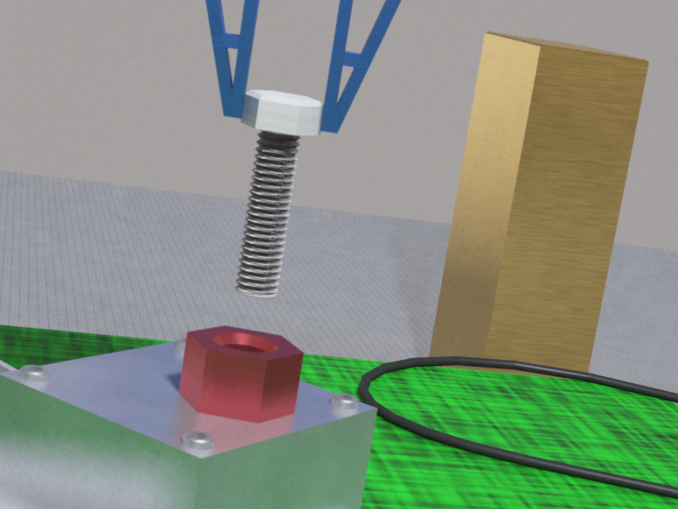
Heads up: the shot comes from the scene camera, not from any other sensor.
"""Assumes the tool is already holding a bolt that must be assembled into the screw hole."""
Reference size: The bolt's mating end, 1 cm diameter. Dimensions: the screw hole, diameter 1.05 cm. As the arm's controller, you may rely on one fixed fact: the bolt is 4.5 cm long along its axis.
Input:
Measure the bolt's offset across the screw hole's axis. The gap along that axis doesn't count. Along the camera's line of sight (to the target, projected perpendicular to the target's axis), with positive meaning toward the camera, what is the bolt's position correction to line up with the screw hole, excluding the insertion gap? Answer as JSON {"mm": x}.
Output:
{"mm": 17.4}
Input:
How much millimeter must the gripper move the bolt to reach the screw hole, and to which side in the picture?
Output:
0.7 mm to the left
